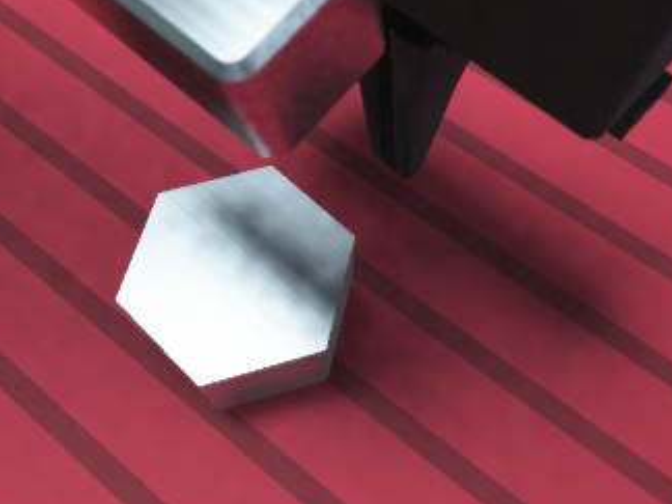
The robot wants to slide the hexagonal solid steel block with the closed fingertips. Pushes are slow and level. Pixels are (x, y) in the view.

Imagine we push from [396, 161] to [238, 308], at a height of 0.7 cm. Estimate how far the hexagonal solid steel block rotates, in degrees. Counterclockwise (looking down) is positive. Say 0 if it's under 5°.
0
